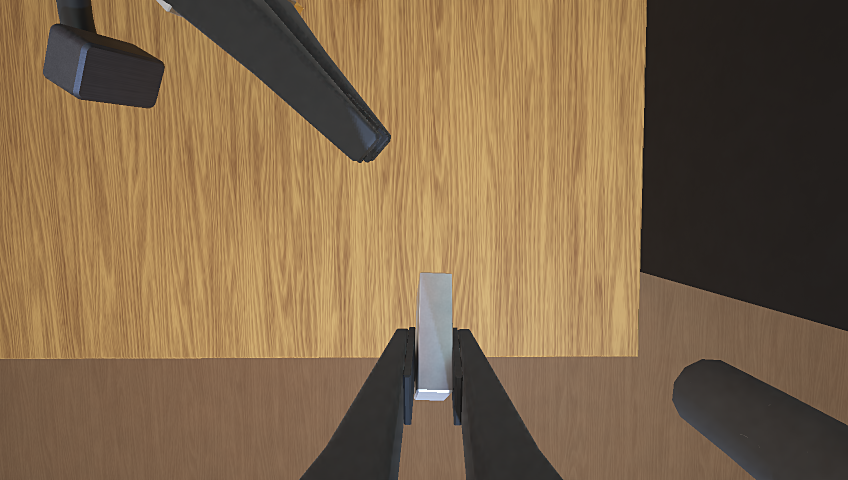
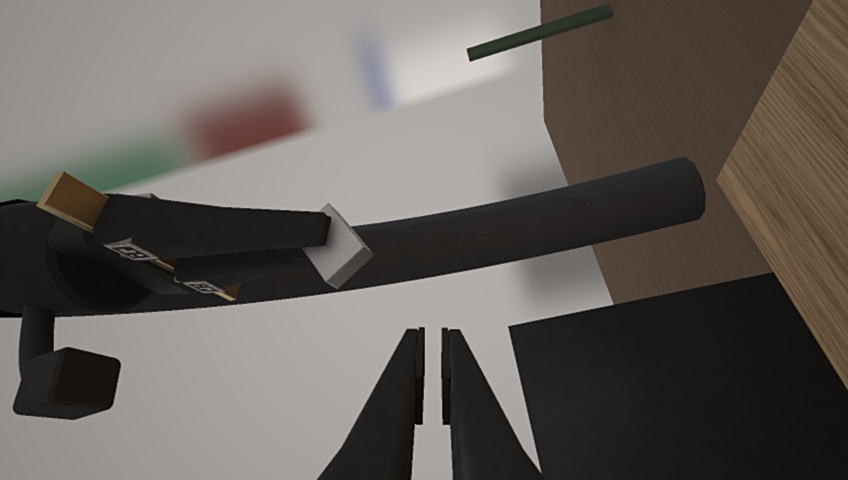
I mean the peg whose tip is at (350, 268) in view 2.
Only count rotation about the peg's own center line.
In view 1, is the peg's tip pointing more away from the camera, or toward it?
away
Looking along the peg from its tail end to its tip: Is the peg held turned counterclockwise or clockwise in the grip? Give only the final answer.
clockwise
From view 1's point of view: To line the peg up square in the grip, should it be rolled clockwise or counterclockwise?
counterclockwise
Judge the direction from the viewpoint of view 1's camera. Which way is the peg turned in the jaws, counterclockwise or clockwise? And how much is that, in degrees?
clockwise, 4.5 degrees
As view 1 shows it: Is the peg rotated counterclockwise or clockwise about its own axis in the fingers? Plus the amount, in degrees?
clockwise, 4.5 degrees
